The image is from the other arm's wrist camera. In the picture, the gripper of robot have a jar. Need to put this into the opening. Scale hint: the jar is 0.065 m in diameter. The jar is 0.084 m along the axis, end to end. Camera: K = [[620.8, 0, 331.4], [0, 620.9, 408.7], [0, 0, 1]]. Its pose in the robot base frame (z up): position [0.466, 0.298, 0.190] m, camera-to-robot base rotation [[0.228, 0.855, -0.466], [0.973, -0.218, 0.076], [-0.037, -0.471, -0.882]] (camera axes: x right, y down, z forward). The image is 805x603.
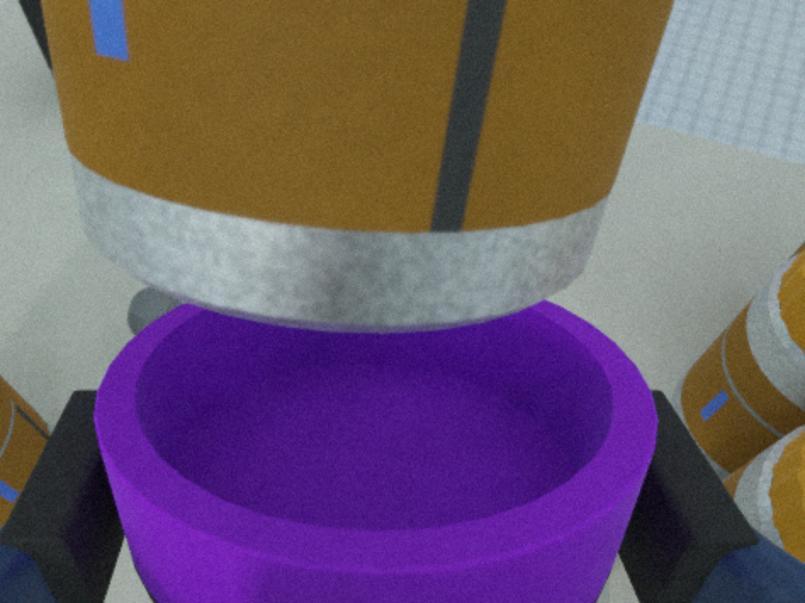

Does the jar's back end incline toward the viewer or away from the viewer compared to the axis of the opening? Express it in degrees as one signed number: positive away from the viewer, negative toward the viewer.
-2
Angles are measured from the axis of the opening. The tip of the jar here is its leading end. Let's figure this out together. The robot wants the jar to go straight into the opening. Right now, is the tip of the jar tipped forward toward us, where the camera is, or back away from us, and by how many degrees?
Back away from us, 2 degrees.
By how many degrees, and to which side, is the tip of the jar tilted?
5° to the left
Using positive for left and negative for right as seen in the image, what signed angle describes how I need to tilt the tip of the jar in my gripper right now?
-5°
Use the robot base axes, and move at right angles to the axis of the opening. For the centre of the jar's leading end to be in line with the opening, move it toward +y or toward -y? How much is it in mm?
4.1 mm +y
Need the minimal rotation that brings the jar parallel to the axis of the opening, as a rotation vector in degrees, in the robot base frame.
[4, -3, 2]
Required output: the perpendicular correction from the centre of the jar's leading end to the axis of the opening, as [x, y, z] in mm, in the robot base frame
[3.4, 4.1, 1.1]
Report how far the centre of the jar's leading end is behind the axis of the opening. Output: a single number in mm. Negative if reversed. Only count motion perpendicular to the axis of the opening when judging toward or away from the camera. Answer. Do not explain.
2.5
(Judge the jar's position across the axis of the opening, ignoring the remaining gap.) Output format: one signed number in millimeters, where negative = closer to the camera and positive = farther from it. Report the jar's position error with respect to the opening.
2.5
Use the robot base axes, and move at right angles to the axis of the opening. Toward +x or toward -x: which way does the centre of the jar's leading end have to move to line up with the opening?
+x
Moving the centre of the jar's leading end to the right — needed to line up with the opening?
yes
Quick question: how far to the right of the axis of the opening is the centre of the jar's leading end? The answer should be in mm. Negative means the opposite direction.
-4.8
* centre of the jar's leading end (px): (337, 221)
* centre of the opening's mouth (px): (369, 364)
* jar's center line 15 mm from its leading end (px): (346, 99)
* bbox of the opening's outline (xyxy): [135, 275, 611, 530]
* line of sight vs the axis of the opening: 59°
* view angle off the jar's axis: 71°
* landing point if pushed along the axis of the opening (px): (338, 355)
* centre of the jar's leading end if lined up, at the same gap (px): (372, 227)
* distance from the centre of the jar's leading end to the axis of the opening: 5.4 mm
